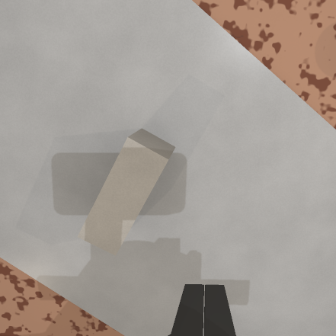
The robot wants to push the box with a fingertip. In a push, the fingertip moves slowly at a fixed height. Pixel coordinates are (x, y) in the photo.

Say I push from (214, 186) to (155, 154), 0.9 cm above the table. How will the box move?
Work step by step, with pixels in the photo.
In the photo, it goes mostly left.
The center of mass is at (129, 189). Projected to the push's height, it's at (132, 185).
The push's line passes above the center of mass.
Pushing left, above the center of mass, turns it counterclockwise.
Answer: It slides, and turns counterclockwise by about 35° (seen from above).
